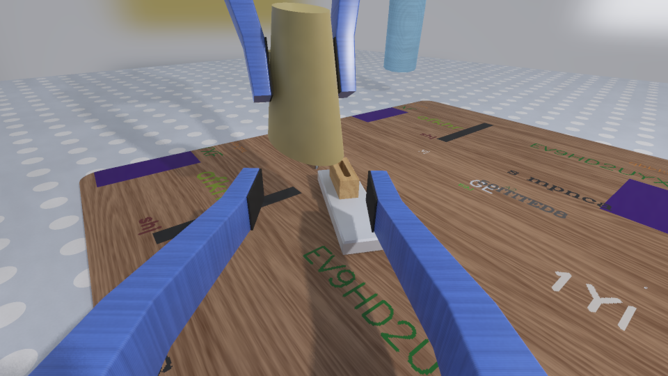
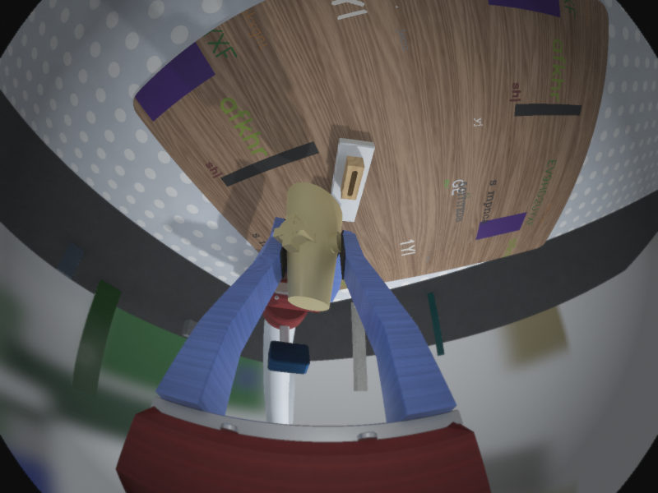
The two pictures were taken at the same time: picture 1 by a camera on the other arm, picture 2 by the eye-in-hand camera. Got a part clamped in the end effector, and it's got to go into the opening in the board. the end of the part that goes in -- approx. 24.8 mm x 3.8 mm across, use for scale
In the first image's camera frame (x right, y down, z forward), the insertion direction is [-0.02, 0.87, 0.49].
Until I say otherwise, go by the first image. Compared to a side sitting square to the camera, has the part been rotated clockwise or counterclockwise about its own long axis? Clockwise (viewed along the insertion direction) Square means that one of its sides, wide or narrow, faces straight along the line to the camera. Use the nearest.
Counterclockwise
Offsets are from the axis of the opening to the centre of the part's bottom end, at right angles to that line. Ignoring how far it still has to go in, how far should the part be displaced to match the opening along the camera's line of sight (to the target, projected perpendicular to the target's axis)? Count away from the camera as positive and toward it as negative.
+10.8 mm
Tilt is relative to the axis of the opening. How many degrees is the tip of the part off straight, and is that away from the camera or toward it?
8°, away from the camera
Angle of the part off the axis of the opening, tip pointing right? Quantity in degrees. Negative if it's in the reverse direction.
-1
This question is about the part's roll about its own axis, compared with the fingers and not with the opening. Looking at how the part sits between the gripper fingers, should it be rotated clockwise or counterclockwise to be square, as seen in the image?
Clockwise
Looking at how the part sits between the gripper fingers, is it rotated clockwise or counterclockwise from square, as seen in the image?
Counterclockwise
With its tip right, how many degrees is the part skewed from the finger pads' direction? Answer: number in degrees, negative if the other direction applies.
1
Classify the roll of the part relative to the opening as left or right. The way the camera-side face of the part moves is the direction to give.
Right
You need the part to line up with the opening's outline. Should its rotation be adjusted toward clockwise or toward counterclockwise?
It should be adjusted toward clockwise.
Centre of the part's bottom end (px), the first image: [304, 160]
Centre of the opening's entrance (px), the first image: [343, 168]
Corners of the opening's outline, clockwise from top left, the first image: [336, 160], [342, 160], [351, 176], [344, 176]
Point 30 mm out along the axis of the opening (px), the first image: [345, 123]
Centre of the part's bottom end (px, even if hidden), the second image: [317, 196]
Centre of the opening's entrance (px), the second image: [352, 184]
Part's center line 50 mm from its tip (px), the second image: [312, 257]
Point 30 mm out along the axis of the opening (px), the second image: [355, 211]
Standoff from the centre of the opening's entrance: 10.3 mm
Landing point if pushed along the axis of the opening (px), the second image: [317, 187]
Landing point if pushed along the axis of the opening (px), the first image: [305, 175]
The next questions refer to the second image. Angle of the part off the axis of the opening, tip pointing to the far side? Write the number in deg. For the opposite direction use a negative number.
-8
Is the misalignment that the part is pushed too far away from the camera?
Yes
